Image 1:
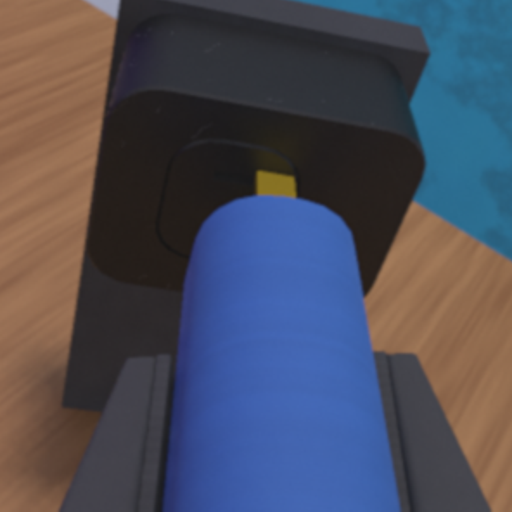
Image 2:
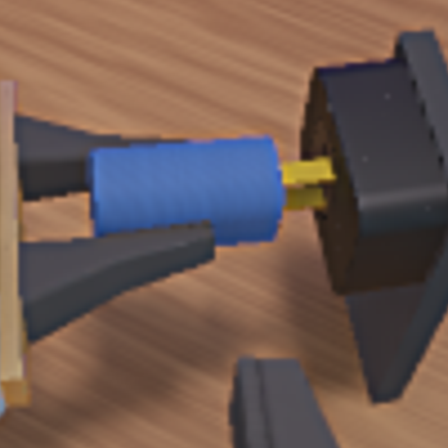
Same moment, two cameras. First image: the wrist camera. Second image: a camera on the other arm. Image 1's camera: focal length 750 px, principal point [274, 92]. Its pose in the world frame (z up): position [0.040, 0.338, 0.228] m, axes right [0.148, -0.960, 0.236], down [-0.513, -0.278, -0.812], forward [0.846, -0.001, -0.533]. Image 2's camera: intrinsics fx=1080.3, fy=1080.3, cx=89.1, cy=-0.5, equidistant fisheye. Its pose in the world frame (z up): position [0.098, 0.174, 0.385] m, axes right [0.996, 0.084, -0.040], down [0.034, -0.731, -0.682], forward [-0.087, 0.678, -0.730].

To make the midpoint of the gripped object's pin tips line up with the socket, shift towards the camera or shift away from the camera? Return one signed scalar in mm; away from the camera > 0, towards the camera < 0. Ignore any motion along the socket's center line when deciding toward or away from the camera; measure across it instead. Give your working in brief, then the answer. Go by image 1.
Image 1: tip at [265, 204], socket at [226, 206]
Image 2: tip at [327, 183], socket at [322, 168]
Let g be the gap along the axis, d the offset away from image 1's camera, and s the offset to the right in image 1
s ≈ 6.7 mm
In image 1 it looks -0.4 mm out along the axis: 0.67 g + 0.74 d - 0.03 s = -0.4
In image 2 it looks -0.8 mm out along the axis: 0.97 g + 0.16 d - 0.16 s = -0.8
Solving: g = 0.4 mm, d = -0.6 mm
Answer: 0.6
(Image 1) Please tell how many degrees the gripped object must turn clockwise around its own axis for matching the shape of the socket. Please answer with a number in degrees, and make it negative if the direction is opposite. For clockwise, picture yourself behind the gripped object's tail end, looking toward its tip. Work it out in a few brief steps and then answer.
Across its tip, its midline runs from [247, 201] to [283, 208]
Matched to the socket, that would run from [247, 201] to [283, 207]
So it's rolled about 0°
Answer: 0
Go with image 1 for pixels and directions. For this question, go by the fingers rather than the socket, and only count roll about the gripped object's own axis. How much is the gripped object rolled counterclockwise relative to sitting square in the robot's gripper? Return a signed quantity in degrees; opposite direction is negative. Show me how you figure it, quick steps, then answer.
Across its tip, its midline runs from [247, 201] to [283, 208]
Square in the fingers, that would run from [247, 205] to [283, 204]
So it's rolled about 14° clockwise
Answer: -14
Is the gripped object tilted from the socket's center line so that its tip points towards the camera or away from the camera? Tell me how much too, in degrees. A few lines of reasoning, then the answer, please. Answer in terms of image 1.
If it were straight, the gripped object would be seen about 42° from end-on
It's seen about 40° from end-on
Its tail end leans 42 - 40 = 2° towards the camera, so its tip points away from the camera
Answer: 2° away
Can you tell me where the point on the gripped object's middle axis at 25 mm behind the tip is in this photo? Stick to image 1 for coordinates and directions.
[269, 317]
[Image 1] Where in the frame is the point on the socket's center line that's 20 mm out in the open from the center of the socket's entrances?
[222, 296]
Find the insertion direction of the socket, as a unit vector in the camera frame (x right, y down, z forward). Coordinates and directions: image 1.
[-0.03, -0.55, 0.83]
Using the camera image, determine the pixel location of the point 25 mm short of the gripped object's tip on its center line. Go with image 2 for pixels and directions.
[236, 192]
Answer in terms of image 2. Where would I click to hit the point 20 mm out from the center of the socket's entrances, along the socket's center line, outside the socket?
[251, 176]
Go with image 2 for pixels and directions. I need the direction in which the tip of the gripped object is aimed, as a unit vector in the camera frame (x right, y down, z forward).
[1.00, -0.06, 0.06]
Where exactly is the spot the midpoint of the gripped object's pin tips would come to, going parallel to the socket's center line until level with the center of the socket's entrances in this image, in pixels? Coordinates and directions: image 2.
[328, 183]
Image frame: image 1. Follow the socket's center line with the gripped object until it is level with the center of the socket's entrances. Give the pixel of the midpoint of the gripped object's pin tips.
[265, 203]
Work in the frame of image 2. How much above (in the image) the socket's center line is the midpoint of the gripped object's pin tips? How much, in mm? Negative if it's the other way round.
-4.3
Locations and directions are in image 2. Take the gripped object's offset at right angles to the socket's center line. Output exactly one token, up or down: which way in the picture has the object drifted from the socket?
down
